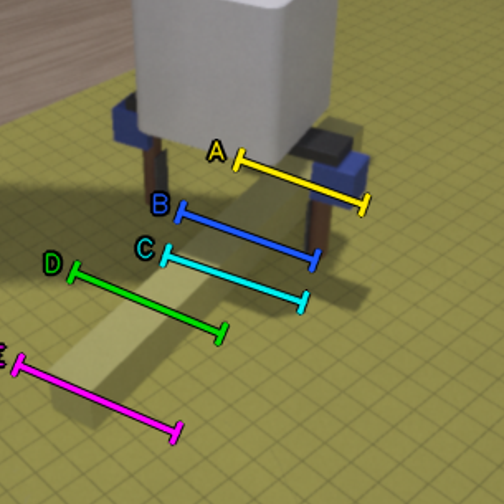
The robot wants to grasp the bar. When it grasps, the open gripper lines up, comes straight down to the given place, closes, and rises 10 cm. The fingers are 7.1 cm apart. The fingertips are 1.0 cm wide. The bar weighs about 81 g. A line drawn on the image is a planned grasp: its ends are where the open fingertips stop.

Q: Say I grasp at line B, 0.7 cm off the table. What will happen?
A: It's held firmly, and lifts cleanly.
